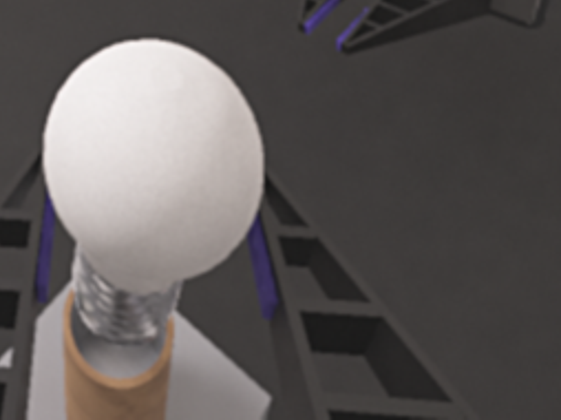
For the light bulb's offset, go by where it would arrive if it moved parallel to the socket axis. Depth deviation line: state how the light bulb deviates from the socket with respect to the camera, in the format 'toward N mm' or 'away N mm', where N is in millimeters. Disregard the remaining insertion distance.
toward 5.5 mm
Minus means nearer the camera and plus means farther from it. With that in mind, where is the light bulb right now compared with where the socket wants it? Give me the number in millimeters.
-5.5 mm
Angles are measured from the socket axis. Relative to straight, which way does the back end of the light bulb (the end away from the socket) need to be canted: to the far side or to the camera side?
Far side
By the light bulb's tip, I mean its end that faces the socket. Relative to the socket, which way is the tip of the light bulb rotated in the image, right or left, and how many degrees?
Left, 5 degrees
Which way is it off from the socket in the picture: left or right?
Right
